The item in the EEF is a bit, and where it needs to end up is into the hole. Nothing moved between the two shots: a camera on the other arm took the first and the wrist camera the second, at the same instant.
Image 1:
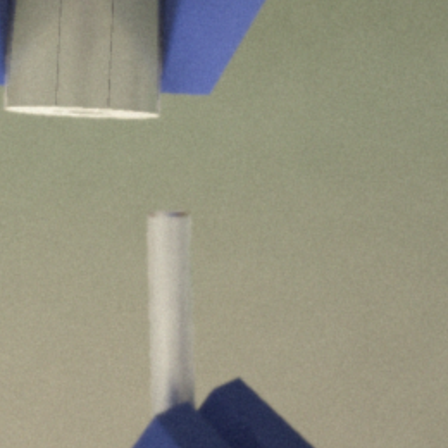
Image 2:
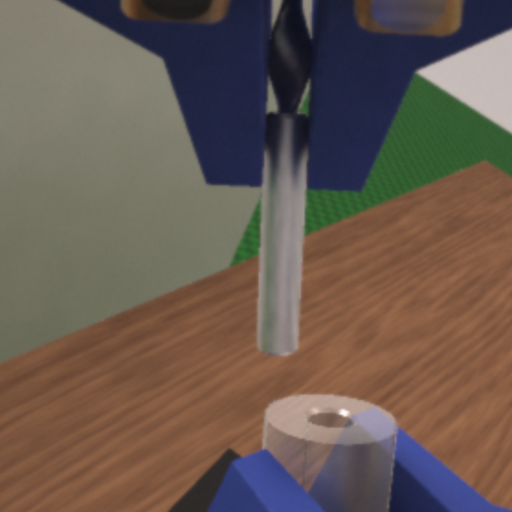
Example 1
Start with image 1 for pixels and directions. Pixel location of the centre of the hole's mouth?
(81, 112)
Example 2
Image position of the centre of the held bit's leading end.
(168, 211)
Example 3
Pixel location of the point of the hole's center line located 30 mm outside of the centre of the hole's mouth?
(68, 414)
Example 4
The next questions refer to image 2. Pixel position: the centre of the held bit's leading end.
(277, 349)
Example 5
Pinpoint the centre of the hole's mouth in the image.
(331, 417)
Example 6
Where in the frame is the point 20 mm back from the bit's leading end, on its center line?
(285, 160)
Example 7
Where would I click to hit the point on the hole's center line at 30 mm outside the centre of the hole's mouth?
(355, 157)
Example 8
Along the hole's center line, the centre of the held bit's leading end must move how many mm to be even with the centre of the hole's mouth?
9.5 mm
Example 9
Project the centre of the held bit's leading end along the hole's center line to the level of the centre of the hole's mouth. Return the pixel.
(270, 434)
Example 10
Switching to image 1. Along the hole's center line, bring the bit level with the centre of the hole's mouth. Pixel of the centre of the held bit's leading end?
(173, 117)
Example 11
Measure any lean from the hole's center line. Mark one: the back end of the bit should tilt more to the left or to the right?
left
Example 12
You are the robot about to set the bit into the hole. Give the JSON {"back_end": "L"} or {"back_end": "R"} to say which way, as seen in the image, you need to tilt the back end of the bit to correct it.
{"back_end": "L"}
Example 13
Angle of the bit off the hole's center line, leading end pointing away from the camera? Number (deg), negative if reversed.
+1
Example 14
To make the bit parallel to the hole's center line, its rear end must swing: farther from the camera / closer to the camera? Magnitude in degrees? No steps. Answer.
1° farther
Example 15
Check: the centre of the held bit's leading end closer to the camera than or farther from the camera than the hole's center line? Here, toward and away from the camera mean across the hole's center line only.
farther
